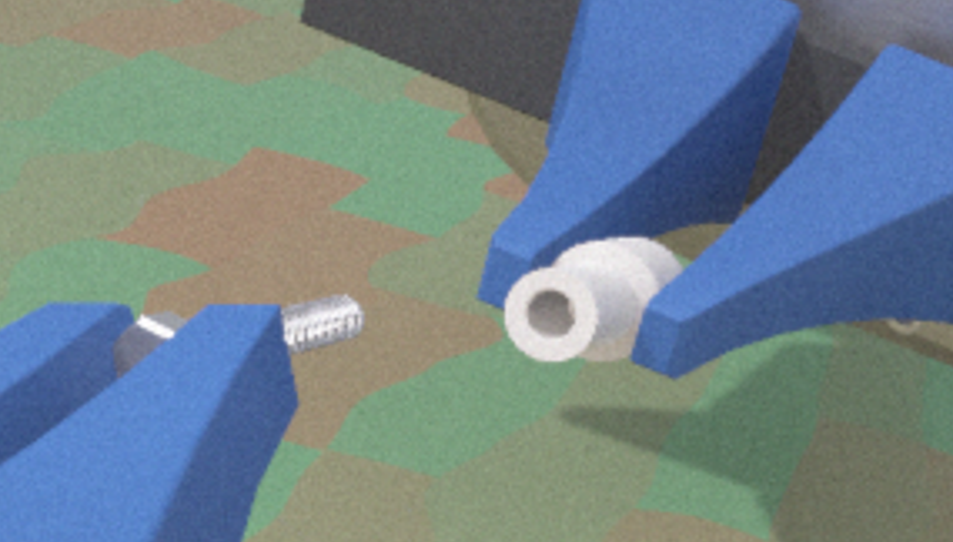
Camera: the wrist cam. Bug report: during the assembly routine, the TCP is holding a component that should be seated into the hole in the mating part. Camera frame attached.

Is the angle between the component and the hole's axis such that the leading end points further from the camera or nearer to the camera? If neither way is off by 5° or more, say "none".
nearer
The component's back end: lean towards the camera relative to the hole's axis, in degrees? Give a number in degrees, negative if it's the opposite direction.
-11.4
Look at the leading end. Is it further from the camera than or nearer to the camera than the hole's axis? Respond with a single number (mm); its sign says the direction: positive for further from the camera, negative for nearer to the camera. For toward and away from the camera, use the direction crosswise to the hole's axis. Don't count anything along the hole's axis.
5.3
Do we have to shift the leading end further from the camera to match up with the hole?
no
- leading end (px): (345, 317)
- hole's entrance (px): (550, 315)
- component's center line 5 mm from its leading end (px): (298, 328)
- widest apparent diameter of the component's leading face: 47 px
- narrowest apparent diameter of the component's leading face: 40 px
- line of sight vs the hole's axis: 17.5°
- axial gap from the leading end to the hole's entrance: 24.8 mm
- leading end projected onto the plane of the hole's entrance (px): (475, 291)
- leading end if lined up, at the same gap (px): (435, 346)
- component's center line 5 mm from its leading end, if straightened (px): (312, 323)
